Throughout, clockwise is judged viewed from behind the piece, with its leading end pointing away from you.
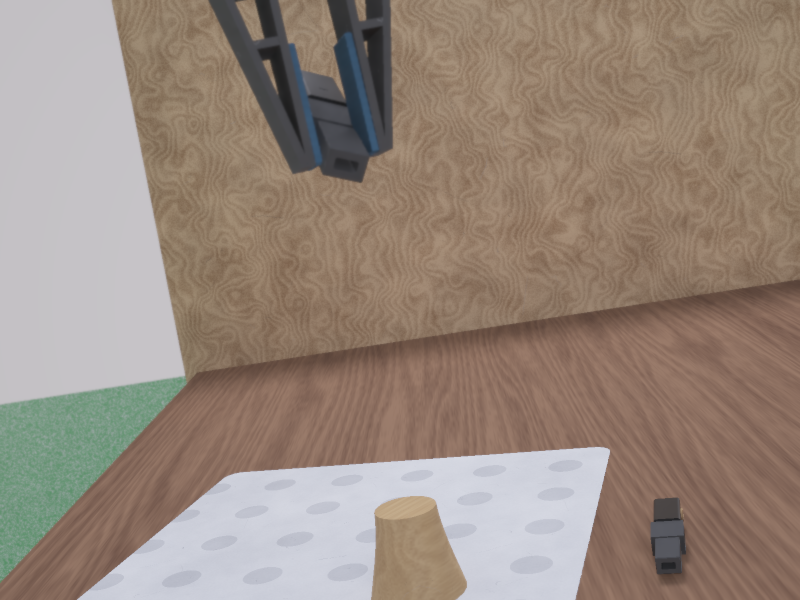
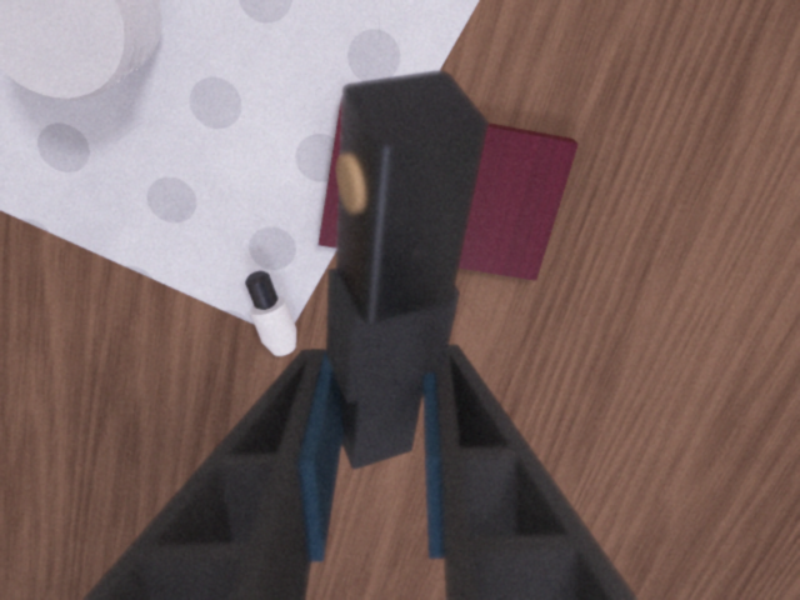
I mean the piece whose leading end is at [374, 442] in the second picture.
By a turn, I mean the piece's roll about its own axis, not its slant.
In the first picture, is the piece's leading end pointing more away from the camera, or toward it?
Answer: Toward
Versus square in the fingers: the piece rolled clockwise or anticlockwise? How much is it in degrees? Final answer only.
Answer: 22° anticlockwise
